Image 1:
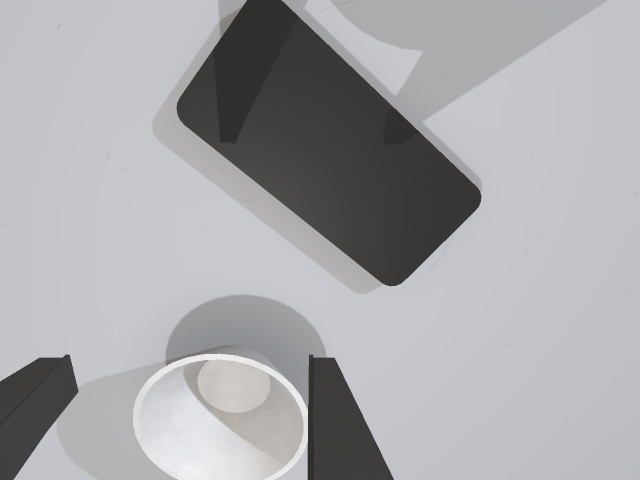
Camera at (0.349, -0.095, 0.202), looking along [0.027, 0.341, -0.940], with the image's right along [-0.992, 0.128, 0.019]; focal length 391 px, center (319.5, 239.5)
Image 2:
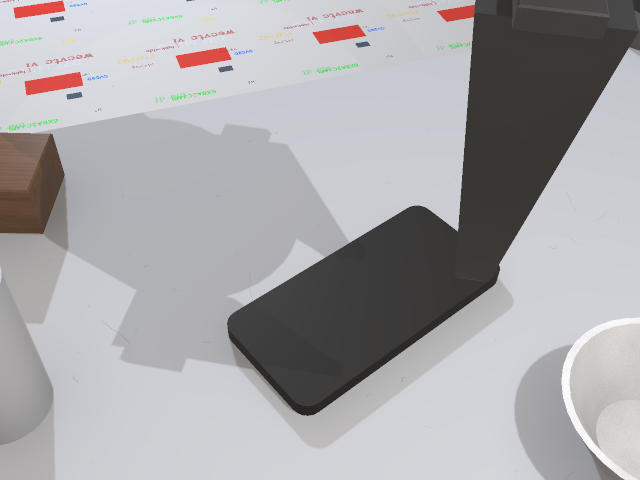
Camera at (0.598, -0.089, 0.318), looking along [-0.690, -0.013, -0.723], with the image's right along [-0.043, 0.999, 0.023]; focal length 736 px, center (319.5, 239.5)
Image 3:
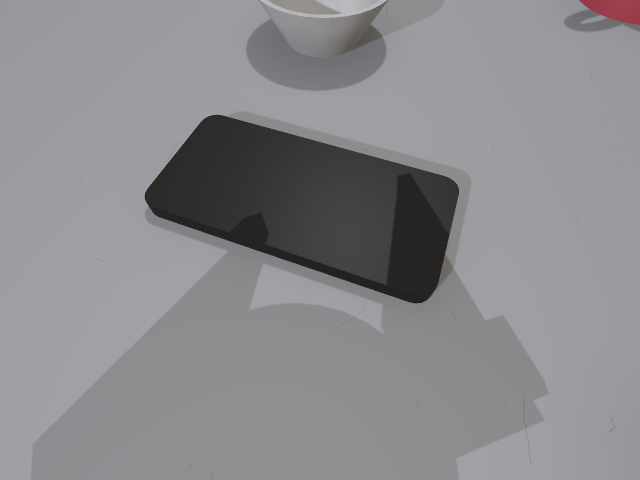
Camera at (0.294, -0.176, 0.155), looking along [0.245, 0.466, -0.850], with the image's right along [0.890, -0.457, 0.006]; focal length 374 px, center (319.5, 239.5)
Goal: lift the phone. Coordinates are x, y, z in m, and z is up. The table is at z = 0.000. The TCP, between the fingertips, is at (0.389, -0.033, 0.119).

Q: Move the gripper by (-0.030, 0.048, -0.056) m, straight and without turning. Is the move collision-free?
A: Yes
